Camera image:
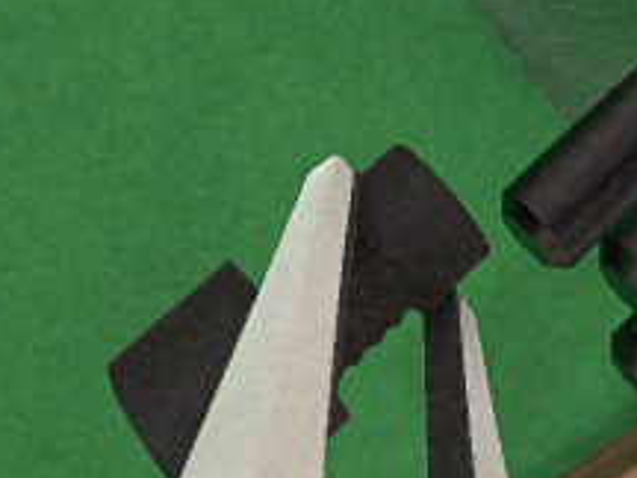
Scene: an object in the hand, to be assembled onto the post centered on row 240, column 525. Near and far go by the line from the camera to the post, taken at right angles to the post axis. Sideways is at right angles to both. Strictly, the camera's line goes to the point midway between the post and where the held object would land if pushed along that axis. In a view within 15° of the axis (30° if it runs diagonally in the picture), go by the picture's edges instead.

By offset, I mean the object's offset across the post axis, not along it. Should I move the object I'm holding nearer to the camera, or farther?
I should move it farther.
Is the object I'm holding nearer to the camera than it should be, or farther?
It's nearer than it should be.
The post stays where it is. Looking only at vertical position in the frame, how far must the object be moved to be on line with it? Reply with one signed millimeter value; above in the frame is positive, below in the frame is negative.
-10.7 mm
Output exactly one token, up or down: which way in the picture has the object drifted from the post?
up
